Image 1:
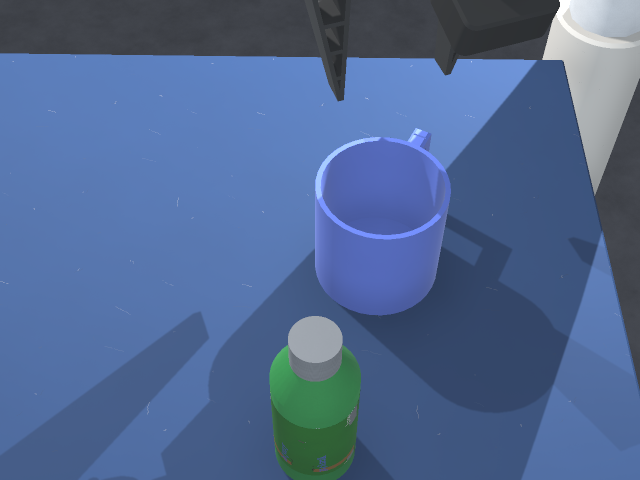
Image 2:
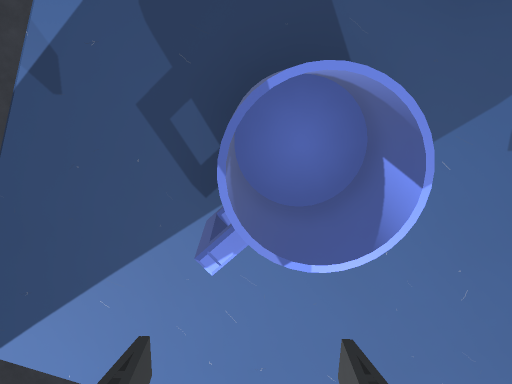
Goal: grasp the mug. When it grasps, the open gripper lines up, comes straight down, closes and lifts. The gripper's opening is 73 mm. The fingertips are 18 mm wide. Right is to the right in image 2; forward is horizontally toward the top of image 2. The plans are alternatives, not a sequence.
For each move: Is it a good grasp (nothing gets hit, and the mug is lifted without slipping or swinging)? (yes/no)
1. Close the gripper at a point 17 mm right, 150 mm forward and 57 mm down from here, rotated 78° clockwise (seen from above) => no
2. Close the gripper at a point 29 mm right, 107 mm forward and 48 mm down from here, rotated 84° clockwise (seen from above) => yes
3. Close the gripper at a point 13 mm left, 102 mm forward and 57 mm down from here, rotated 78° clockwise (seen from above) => no
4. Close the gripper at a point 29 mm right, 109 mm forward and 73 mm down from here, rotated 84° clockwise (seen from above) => yes
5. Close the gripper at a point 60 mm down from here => no
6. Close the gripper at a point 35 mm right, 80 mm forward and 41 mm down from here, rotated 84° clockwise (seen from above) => yes
